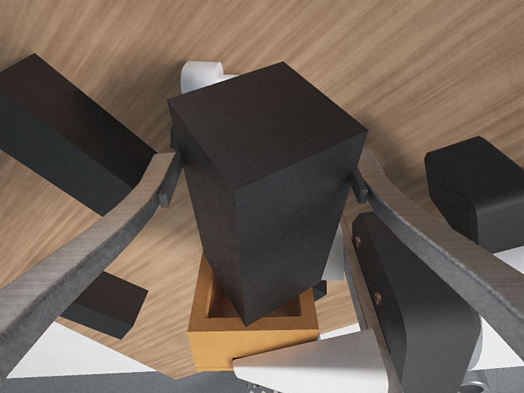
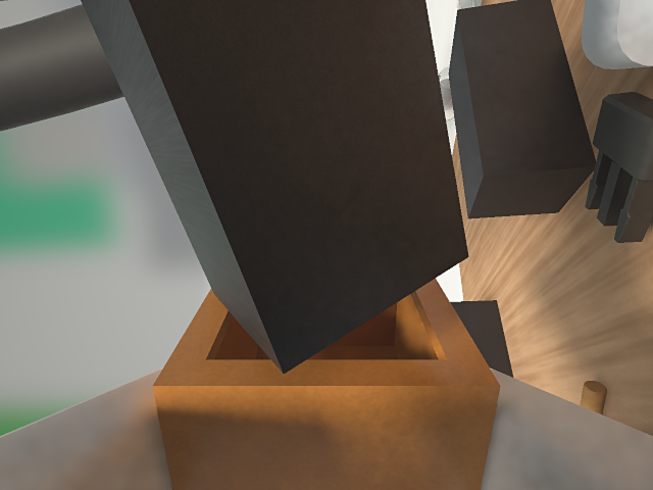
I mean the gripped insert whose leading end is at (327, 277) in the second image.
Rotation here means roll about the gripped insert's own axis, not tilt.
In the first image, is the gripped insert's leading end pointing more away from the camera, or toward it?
away
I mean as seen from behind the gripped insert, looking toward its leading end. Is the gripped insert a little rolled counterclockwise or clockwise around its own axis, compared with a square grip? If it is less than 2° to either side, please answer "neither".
counterclockwise
